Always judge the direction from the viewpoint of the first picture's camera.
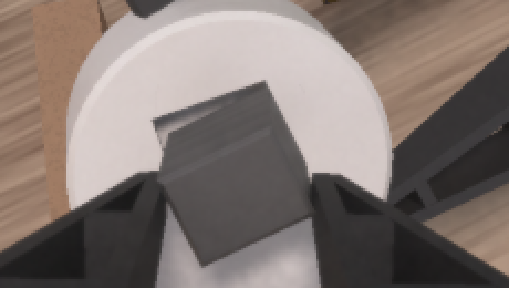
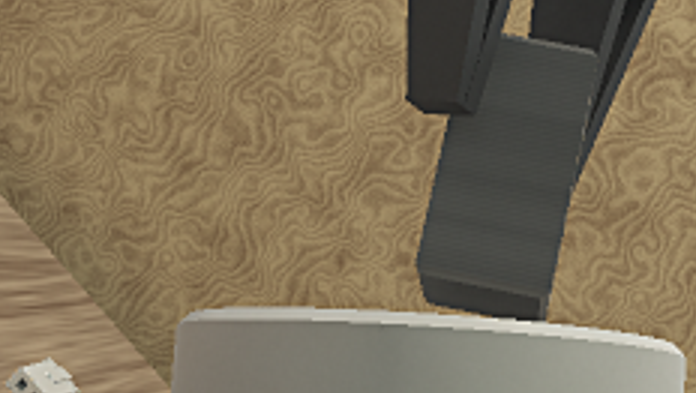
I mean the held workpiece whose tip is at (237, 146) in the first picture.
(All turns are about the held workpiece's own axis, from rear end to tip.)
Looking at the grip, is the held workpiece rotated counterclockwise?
Yes
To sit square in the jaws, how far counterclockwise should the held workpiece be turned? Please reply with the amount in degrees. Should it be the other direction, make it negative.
-27
